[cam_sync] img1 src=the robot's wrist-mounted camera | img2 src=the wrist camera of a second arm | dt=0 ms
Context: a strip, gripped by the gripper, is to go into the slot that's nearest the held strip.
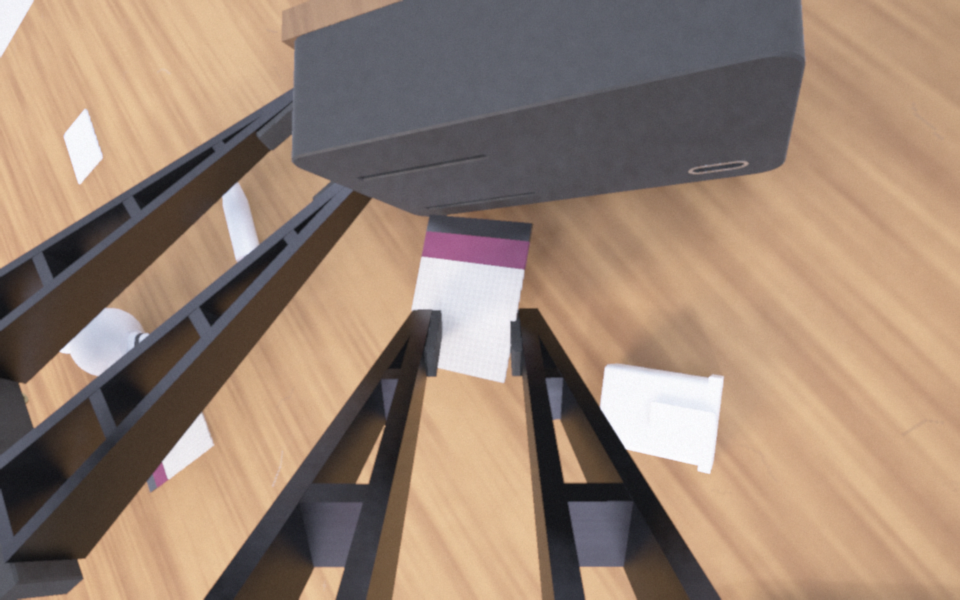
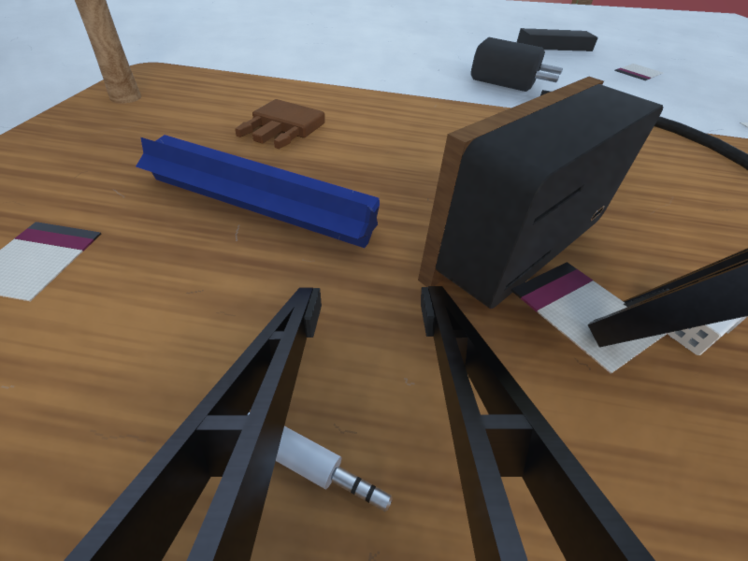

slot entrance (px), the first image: x=478, y=201
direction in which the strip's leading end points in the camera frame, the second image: [-0.53, -0.60, 0.60]
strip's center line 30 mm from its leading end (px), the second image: x=627, y=342
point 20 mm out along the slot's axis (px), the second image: x=588, y=305
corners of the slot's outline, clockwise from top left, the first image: x=425, y=207, x=533, y=192, x=536, y=194, x=429, y=209
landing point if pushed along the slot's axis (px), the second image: x=529, y=268
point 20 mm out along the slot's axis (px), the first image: x=479, y=291

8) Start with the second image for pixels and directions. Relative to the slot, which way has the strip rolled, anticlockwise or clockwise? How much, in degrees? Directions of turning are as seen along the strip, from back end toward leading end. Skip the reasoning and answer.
clockwise, 0.4 degrees
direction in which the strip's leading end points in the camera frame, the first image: [0.18, -0.98, 0.05]

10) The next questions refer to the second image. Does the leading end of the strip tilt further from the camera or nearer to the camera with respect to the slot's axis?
further
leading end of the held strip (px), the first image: x=479, y=218
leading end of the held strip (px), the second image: x=539, y=275
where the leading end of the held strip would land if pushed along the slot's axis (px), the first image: x=479, y=201

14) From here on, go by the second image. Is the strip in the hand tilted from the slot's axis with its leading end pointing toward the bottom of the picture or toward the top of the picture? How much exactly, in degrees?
up, 5.1 degrees

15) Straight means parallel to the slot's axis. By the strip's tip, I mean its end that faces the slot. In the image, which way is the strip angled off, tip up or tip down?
Tip up
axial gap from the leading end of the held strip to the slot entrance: 3.9 mm

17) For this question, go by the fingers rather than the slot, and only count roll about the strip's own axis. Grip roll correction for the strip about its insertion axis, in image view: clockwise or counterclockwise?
clockwise

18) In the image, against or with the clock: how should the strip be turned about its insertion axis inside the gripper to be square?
with the clock
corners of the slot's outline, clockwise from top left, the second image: x=506, y=285, x=551, y=249, x=549, y=253, x=504, y=289
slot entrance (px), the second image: x=529, y=268

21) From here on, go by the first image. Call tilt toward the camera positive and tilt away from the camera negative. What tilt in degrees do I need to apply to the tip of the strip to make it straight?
-2.7°

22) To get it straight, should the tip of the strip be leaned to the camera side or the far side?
Lean it 2.7° to the far side.
